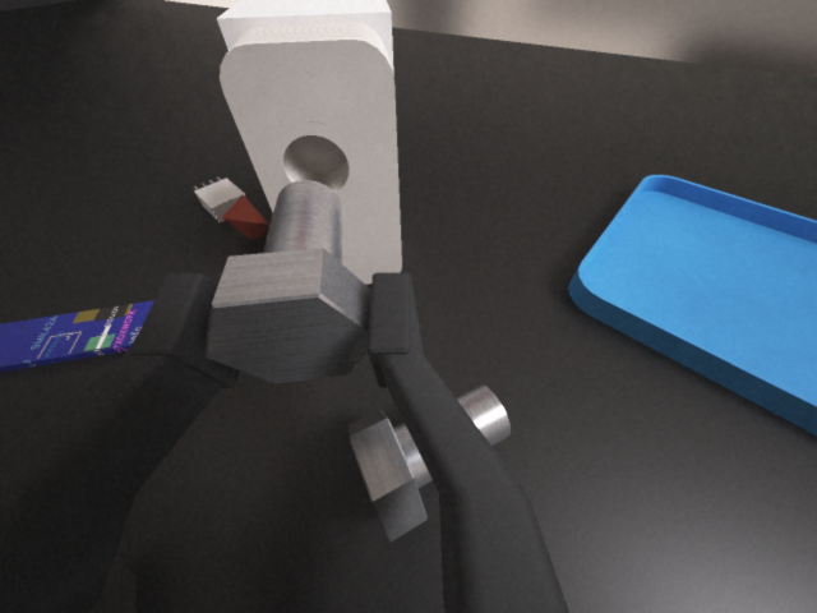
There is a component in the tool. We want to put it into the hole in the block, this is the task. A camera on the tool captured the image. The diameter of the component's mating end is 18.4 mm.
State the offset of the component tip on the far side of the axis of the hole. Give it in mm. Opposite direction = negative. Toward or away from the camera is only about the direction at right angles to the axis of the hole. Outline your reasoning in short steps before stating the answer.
Leading end at (311, 209), hole at (317, 167)
Gap along the axis ≈ 28.6 mm
Pushed straight in, it lands at (316, 160)
Its miss has a component of 7.1 px towards the camera
Scale that way ≈ 2.69 px/mm
Offset = 7.1 / 2.69 = 2.6 mm
Answer: -2.6

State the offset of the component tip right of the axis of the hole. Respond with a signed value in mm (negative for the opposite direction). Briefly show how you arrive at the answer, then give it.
Leading end at (311, 209), hole at (317, 167)
Gap along the axis ≈ 28.6 mm
Pushed straight in, it lands at (316, 160)
Its miss has a component of 1.0 px left
Scale that way ≈ 3.06 px/mm
Offset = 1.0 / 3.06 = 0.3 mm
Answer: -0.3

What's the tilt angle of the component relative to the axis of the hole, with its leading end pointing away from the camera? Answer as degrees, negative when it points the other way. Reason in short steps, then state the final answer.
If it were straight, the component would be seen about 36° from end-on
It's seen about 35° from end-on
Its tail end leans 36 - 35 = 1° towards the camera, so its leading end points away from the camera
Answer: 1

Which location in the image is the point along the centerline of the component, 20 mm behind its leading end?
(304, 257)

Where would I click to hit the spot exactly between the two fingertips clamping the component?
(305, 301)

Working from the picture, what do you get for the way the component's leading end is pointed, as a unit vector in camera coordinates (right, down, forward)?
[-0.13, -0.76, 0.64]

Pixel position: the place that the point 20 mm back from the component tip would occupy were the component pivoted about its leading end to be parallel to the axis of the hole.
(305, 257)

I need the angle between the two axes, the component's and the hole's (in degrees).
0°
